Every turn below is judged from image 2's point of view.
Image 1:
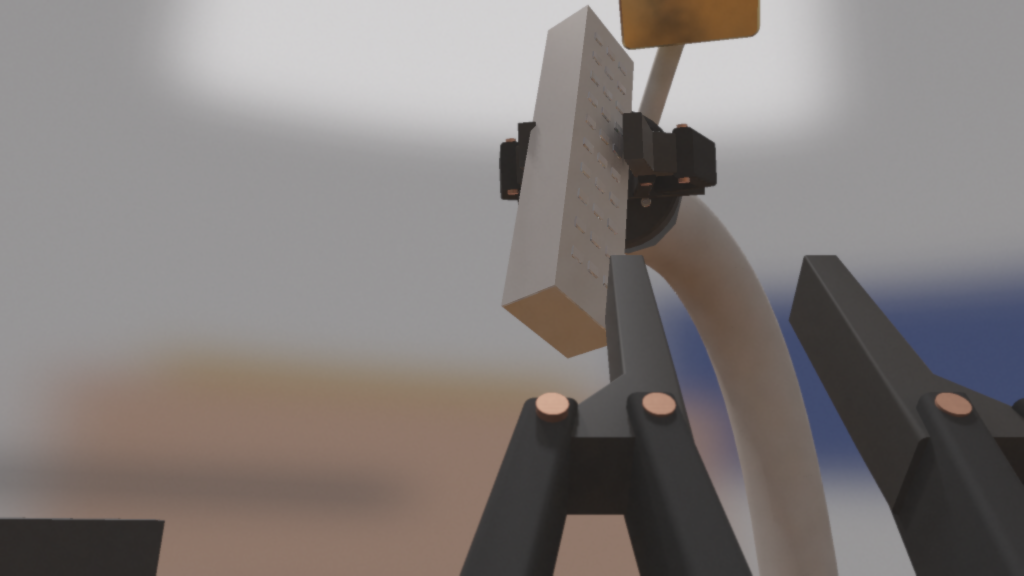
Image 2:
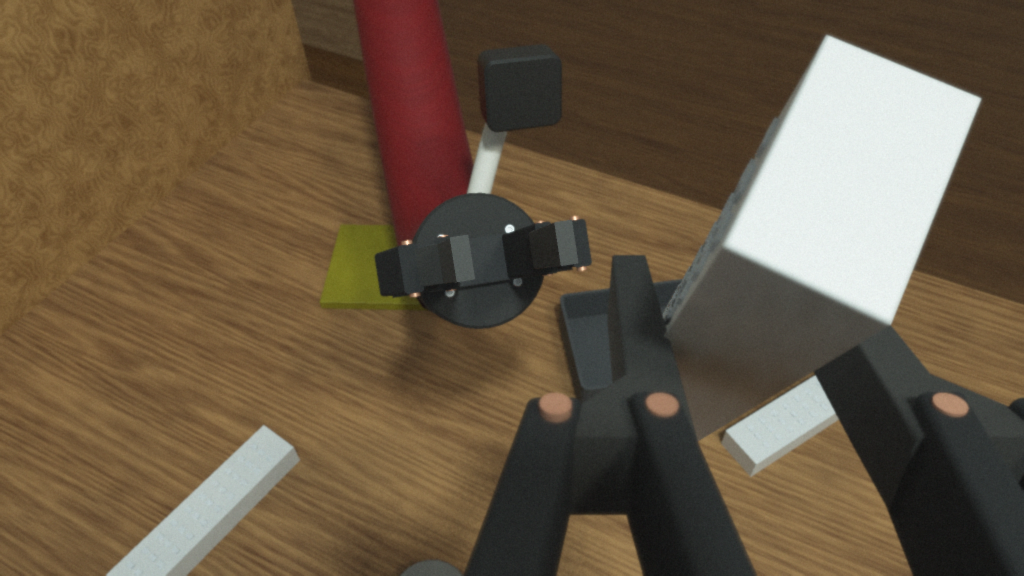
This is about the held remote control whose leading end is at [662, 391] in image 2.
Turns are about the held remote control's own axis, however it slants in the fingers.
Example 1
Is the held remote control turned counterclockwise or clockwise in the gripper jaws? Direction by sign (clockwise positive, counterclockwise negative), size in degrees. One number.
28
